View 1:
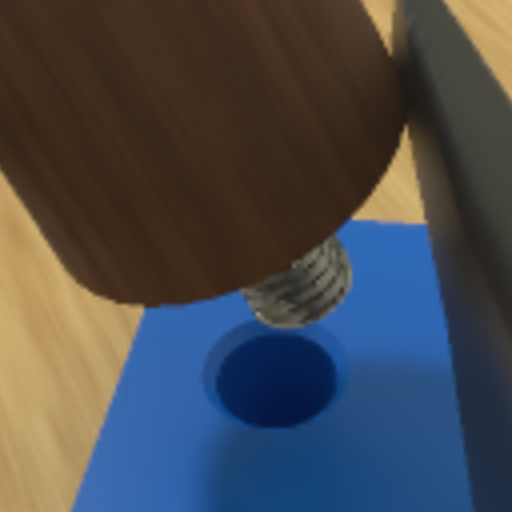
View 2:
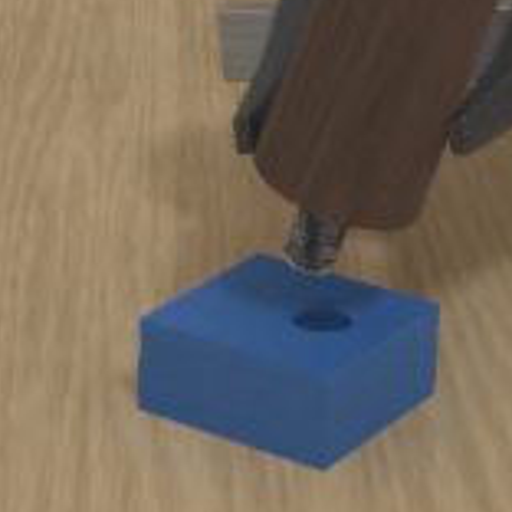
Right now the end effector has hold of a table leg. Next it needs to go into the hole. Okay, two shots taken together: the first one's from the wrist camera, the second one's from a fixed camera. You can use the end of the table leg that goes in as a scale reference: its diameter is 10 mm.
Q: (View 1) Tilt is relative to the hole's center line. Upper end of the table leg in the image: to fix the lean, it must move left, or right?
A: right

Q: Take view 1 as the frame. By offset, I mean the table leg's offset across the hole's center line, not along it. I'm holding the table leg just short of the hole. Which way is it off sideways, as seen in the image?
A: Right.
